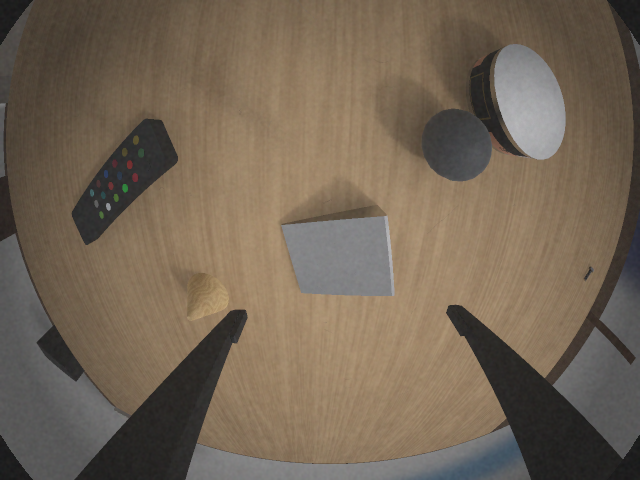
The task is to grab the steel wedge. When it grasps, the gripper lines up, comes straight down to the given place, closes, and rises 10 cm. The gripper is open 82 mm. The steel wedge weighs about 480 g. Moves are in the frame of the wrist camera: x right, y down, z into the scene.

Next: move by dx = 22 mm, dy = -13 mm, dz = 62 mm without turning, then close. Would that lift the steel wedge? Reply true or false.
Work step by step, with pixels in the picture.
Open fingertips: [308, 265] and [428, 263]
Their height above the table: 24 mm
Way in: clear.
The fingers overlap it by 4 mm from their tips.
They meet a corner or a slope.
That's too steep for friction to hold.
Answer: false

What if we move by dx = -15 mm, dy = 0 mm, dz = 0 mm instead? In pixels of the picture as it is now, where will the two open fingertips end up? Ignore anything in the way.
[214, 310] and [415, 312]

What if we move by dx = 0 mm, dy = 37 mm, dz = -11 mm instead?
[248, 403] and [444, 395]

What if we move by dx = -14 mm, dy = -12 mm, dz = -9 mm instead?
[204, 286] and [430, 287]

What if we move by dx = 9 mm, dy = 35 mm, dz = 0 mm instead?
[273, 387] and [450, 375]
